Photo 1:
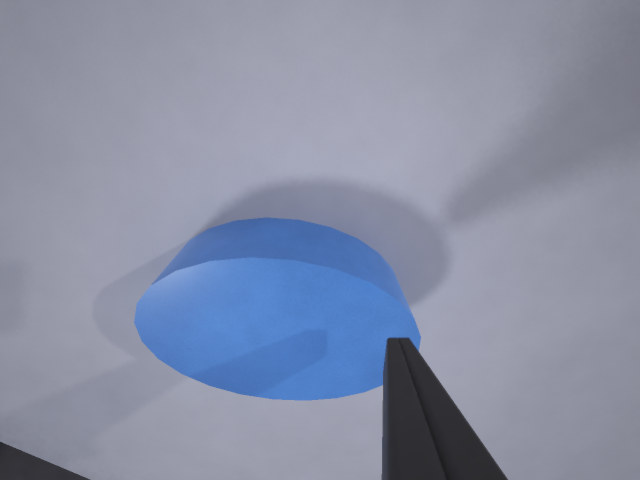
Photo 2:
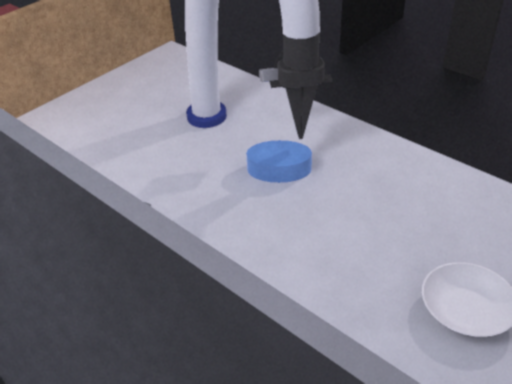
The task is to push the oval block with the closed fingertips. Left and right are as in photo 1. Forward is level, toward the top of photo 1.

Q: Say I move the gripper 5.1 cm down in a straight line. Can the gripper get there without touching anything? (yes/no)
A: no
